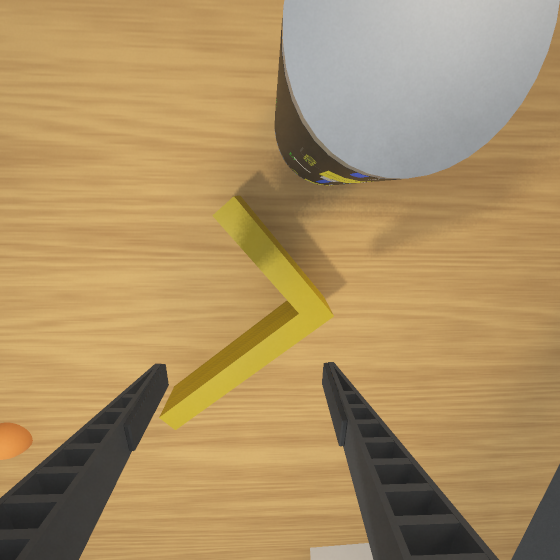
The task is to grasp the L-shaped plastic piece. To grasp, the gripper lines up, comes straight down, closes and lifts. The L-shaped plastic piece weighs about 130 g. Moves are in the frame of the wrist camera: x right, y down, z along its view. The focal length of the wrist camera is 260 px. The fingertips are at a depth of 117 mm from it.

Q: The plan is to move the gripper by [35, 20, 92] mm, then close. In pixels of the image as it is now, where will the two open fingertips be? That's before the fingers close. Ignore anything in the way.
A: [261, 357] and [346, 356]

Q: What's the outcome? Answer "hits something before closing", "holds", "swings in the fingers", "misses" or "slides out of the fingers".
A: hits something before closing

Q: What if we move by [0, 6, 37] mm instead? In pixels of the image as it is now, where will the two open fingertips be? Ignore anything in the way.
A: [195, 361] and [312, 360]

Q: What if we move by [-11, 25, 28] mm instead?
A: [169, 401] and [295, 399]

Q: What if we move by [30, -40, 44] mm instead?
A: [248, 282] and [359, 282]

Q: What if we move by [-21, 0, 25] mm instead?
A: [149, 357] and [277, 356]

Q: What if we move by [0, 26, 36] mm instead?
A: [194, 396] and [312, 395]

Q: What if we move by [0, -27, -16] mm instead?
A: [149, 318] and [329, 318]

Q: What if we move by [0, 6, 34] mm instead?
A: [194, 362] and [313, 361]

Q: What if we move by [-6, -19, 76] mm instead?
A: [204, 310] and [297, 310]
